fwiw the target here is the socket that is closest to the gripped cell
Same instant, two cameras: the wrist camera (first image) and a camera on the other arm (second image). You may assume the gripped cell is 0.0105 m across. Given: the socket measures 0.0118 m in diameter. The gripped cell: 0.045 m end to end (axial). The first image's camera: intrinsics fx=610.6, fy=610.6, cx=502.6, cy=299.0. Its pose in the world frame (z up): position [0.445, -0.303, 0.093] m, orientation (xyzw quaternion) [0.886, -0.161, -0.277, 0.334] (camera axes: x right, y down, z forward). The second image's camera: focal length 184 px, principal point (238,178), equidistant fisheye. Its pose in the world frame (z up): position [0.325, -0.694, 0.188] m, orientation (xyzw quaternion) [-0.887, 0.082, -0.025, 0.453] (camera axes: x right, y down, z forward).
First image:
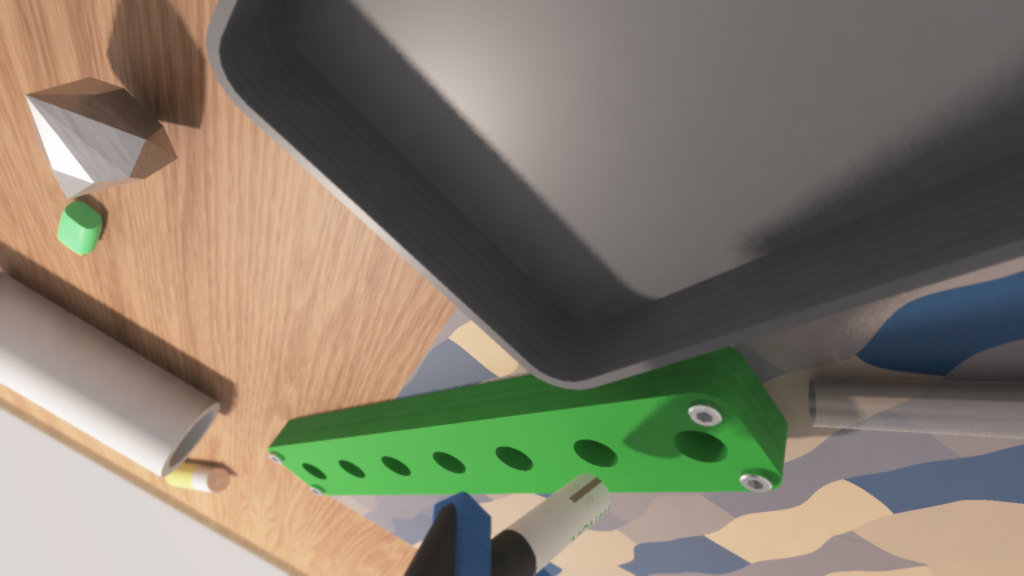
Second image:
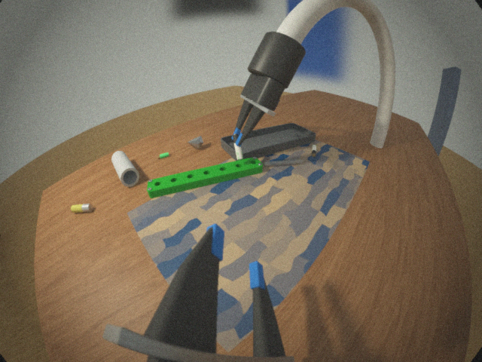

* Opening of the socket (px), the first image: (595,453)
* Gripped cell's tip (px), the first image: (592,493)
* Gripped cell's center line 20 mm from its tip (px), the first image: (542,533)
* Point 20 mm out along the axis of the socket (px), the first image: (570,525)
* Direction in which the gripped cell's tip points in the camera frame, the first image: [0.64, -0.18, 0.75]
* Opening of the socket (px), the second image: (238,165)
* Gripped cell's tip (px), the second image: (240,159)
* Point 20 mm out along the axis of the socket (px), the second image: (238,155)
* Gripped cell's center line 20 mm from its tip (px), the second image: (238,148)
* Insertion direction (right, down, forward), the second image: [0.03, 0.81, 0.59]
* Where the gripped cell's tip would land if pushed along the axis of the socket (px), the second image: (240,165)
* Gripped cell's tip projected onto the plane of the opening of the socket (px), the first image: (606,451)

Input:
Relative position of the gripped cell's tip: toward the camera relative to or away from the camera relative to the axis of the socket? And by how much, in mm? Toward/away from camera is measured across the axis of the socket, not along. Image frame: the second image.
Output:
2 mm away

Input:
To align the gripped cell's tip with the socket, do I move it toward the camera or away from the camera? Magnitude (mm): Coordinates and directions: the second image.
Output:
2 mm toward

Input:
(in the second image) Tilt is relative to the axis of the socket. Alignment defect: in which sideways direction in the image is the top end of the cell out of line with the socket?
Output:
Left

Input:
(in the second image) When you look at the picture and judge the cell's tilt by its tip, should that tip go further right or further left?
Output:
The tip should go further left.

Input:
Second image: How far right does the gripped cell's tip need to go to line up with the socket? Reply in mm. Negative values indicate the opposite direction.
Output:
-3

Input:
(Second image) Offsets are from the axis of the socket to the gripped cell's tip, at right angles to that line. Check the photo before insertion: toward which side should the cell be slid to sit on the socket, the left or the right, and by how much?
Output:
The left, 3 mm

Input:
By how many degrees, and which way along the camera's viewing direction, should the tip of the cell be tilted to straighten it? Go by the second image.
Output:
32° away from the camera
